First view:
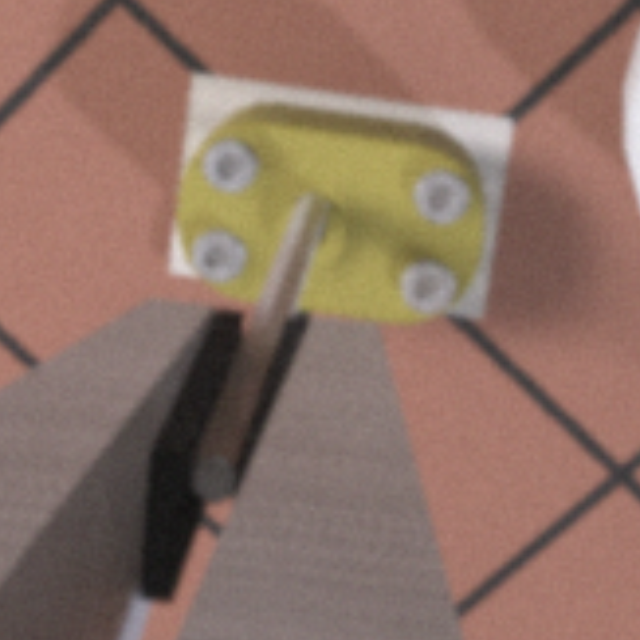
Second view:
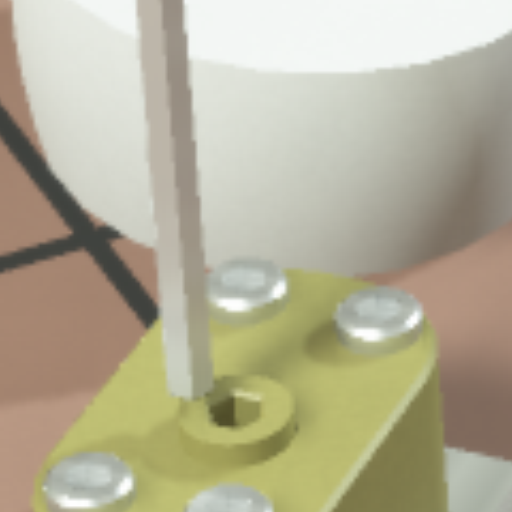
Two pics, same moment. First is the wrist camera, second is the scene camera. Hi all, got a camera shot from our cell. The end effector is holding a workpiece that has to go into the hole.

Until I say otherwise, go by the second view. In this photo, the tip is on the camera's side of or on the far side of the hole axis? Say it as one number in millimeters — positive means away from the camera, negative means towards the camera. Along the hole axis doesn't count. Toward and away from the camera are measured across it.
1.6

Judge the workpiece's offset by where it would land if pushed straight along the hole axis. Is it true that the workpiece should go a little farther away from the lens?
No

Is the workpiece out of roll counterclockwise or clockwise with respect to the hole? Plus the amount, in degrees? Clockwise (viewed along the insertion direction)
Hard to tell from this view: probably between 15° clockwise and 14° counterclockwise. A closer look or another angle would help.

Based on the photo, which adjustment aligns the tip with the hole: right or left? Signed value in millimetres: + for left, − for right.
-2.9
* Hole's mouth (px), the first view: (310, 233)
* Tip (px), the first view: (312, 207)
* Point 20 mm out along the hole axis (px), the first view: (294, 277)
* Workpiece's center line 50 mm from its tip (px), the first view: (265, 339)
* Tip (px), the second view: (190, 386)
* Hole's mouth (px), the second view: (235, 409)
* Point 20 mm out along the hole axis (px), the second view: (213, 166)
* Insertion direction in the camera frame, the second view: [0.06, 0.90, 0.43]
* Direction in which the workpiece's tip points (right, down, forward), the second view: [0.05, 0.90, 0.43]
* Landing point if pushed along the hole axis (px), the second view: (191, 400)
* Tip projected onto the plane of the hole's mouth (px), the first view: (313, 205)
